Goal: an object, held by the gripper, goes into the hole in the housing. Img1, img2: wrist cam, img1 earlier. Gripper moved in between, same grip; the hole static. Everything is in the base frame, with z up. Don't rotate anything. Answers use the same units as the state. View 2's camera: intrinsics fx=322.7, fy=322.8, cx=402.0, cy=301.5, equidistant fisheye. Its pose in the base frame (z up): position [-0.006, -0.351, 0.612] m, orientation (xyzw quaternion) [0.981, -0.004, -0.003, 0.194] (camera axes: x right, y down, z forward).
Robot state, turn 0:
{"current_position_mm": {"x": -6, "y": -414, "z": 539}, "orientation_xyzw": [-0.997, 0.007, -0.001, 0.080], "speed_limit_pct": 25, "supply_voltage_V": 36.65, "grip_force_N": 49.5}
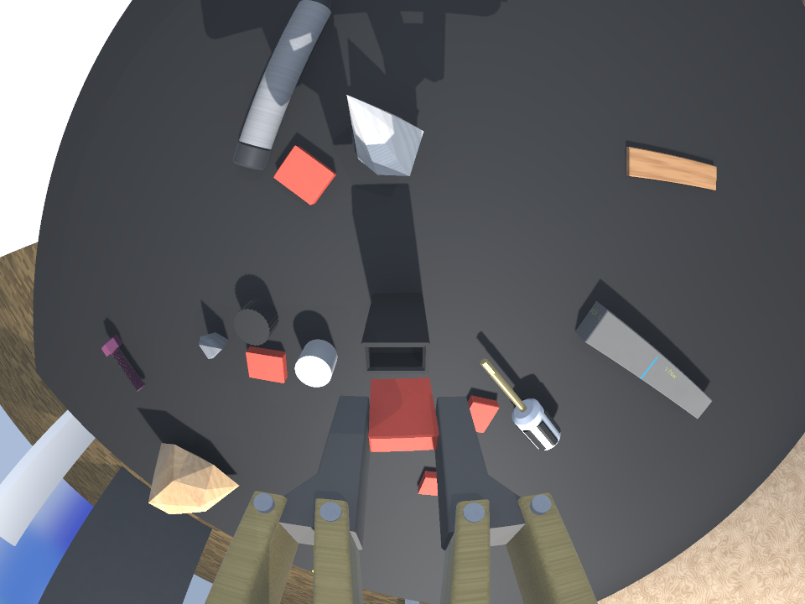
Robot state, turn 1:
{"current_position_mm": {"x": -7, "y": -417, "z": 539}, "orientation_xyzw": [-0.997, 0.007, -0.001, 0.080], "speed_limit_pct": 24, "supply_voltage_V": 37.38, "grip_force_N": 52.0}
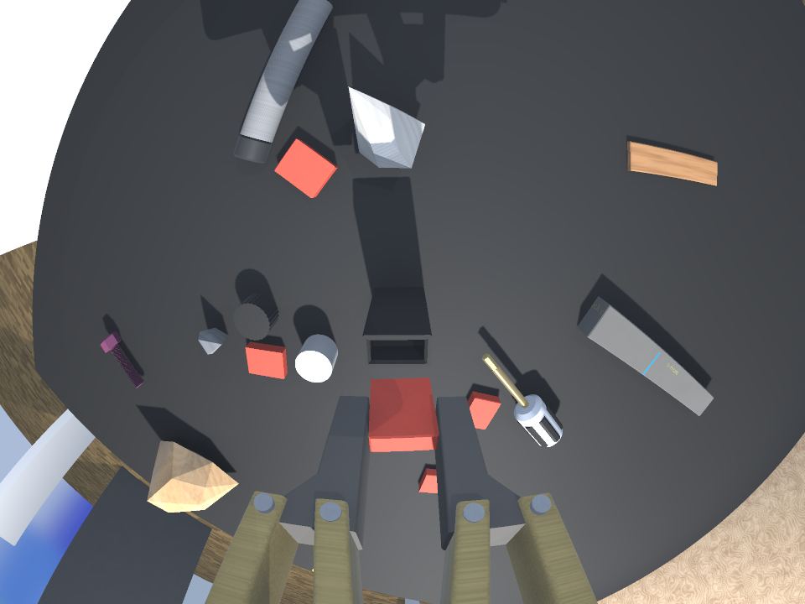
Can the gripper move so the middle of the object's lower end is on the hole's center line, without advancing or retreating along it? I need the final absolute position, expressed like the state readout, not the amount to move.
{"x": -8, "y": -416, "z": 539}
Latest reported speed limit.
24%
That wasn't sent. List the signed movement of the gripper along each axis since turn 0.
{"x": -1, "y": -3, "z": 0}
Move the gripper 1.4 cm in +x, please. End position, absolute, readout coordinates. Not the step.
{"x": 7, "y": -417, "z": 539}
